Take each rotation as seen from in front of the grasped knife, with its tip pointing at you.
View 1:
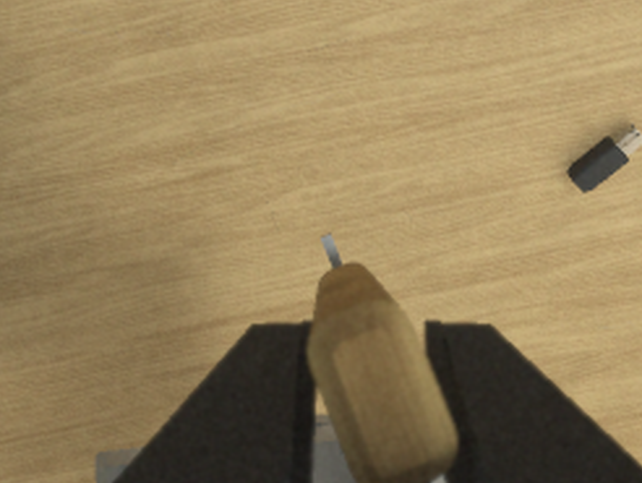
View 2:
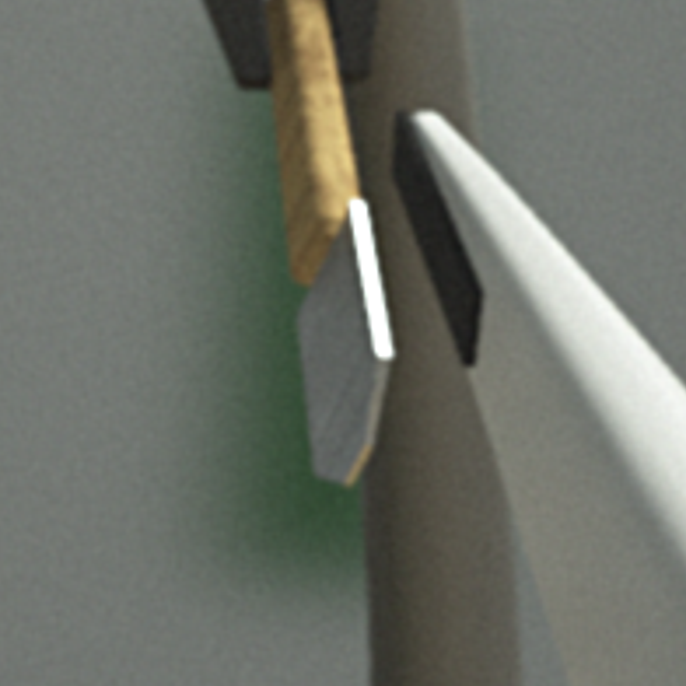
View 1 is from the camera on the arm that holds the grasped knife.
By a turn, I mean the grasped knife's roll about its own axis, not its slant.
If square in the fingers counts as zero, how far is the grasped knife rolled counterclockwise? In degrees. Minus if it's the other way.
-22
